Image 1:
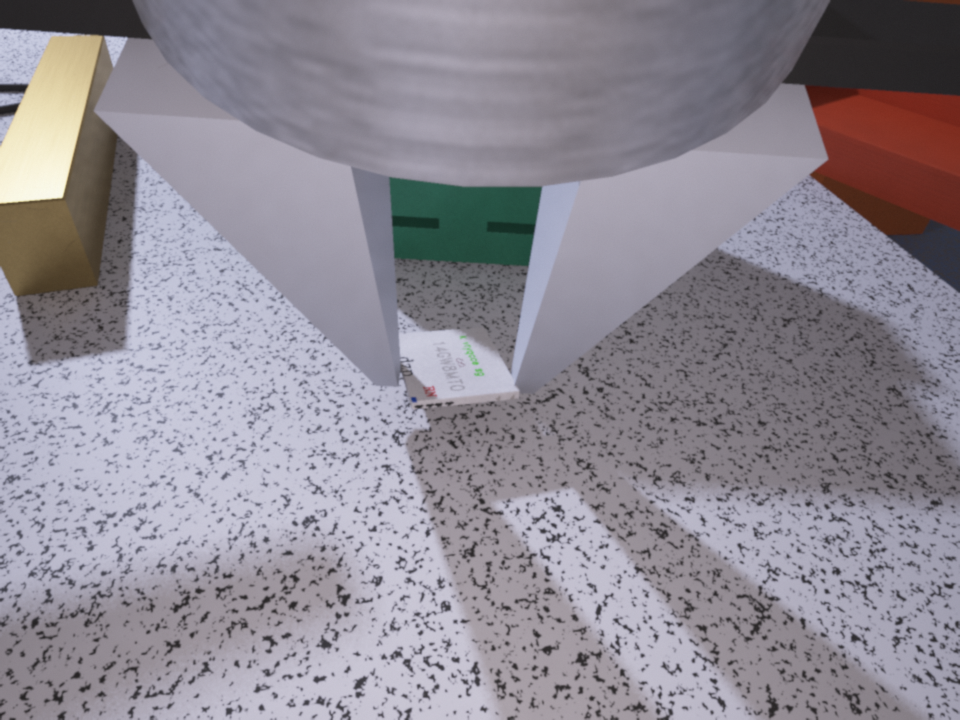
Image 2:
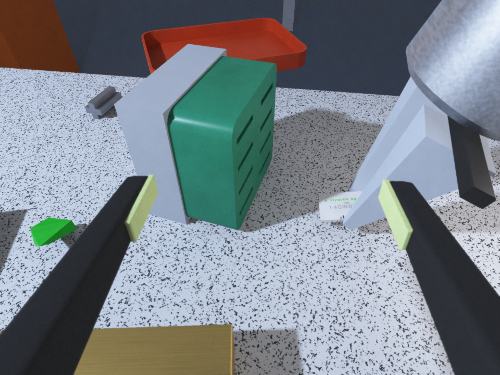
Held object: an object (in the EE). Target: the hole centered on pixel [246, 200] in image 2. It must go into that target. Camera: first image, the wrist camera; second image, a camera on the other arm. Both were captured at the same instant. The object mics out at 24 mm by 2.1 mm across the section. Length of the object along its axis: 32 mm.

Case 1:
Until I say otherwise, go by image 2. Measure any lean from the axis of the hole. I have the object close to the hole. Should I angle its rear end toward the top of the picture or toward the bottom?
Bottom
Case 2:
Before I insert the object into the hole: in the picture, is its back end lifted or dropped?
Lifted
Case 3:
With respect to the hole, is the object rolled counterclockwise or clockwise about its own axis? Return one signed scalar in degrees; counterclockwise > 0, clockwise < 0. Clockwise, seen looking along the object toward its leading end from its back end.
0
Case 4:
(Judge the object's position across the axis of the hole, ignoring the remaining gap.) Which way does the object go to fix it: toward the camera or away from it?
Toward the camera, 15.5 mm.
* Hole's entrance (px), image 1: (397, 221)
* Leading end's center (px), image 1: (438, 333)
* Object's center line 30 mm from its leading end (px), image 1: (464, 395)
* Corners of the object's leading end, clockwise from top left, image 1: (392, 333), (483, 326), (483, 334), (392, 341)
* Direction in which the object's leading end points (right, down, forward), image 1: [-0.25, -0.49, 0.84]
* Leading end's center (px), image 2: (319, 207)
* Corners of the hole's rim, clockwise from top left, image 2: (252, 185), (252, 189), (239, 216), (239, 212)
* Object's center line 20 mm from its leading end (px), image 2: (350, 205)
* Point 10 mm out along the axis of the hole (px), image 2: (261, 204)
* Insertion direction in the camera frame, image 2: [-0.95, -0.22, 0.24]
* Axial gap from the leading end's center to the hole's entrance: 45.7 mm
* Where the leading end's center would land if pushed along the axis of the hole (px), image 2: (254, 192)
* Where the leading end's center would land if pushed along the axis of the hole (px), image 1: (446, 244)
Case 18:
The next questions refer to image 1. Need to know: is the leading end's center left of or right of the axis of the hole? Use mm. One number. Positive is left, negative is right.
-16.1
